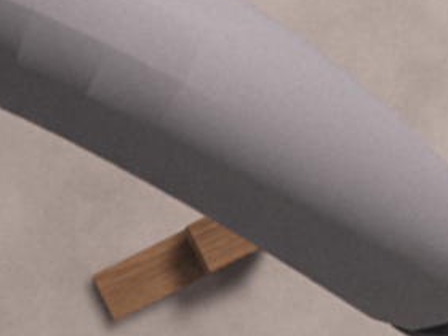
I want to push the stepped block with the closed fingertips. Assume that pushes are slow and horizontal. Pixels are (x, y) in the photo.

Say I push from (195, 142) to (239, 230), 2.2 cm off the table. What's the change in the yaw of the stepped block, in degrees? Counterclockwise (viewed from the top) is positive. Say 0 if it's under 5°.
-23

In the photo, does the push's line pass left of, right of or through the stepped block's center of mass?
Right of it

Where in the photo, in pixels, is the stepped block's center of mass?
(209, 245)

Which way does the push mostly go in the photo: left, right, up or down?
down
